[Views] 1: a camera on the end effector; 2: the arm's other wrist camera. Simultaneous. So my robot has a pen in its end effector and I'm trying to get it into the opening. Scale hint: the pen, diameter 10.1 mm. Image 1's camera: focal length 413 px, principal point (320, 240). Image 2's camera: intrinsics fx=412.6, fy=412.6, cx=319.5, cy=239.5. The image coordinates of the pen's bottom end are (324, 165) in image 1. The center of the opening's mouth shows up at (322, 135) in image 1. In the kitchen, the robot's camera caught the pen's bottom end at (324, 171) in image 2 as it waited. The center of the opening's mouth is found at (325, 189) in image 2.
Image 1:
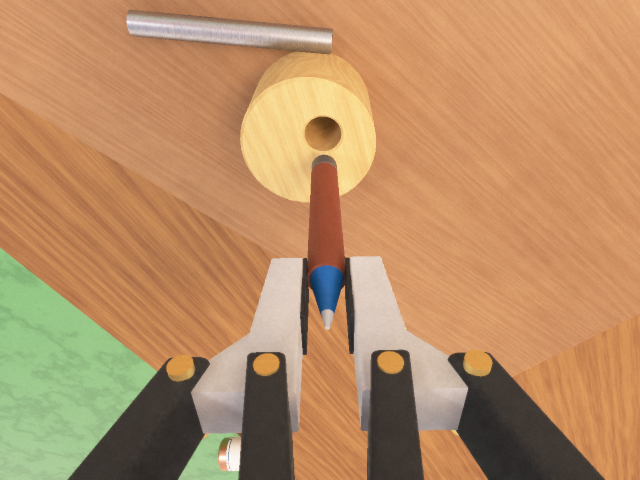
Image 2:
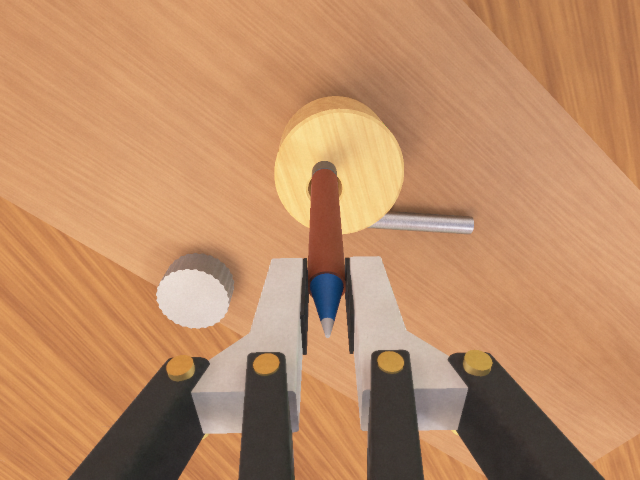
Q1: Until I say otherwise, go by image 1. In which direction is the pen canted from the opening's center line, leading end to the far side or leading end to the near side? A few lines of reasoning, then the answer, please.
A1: If it were straight, the pen would be seen about 29° from end-on
It's seen about 23° from end-on
Its back end leans 29 - 23 = 6° to the near side, so its leading end points to the far side
=> Far side
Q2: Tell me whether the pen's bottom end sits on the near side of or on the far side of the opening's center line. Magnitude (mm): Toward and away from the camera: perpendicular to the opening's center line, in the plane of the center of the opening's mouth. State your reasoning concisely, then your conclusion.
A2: Image 1: leading end at (324, 165), opening at (322, 135)
Image 2: leading end at (324, 171), opening at (325, 189)
Let g be the gap along the axis, d the offset away from image 1's camera, and s the offset to the right in image 1
s ≈ 1.0 mm
In image 1 it looks 11.8 mm out along the axis: 0.42 g + 0.91 d - 0.01 s = 11.8
In image 2 it looks -7.1 mm out along the axis: 0.34 g - 0.93 d - 0.13 s = -7.1
Solving: g = 6.6 mm, d = 9.9 mm
=> Far side, 9.9 mm
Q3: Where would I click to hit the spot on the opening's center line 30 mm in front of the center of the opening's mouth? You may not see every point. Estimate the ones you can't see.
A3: (321, 173)
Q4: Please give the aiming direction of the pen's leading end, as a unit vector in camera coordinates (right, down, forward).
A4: [0.00, -0.54, 0.84]
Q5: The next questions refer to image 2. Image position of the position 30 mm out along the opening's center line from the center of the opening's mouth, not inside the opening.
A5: (328, 217)
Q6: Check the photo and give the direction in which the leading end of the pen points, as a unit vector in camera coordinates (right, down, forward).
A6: [0.00, -0.54, 0.84]
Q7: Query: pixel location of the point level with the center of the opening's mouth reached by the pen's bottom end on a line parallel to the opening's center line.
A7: (323, 166)
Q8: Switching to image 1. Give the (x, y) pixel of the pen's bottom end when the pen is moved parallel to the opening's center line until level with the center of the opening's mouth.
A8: (324, 157)
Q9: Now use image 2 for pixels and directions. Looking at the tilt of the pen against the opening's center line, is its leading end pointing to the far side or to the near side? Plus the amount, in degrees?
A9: Near side, 6°
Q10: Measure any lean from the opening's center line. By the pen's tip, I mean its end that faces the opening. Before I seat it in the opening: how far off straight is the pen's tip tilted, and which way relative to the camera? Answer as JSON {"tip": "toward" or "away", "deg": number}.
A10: {"tip": "toward", "deg": 6}
